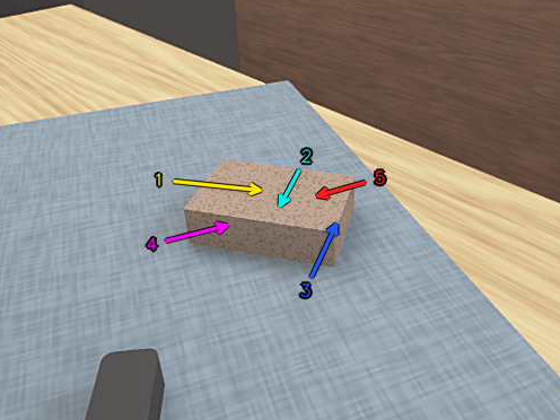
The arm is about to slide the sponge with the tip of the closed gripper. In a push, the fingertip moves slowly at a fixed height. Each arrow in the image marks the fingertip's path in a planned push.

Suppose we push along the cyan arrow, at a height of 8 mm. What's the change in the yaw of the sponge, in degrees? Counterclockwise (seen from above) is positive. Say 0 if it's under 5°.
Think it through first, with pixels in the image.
The push goes from (298, 170) to (280, 205).
In the image, it goes mostly down.
The center of mass is at (274, 208). Projected to the push's height, it's at (274, 216).
The push's line passes through the center of mass.
Pushing down, through the center of mass, slides it with almost no turn.
Answer: 0
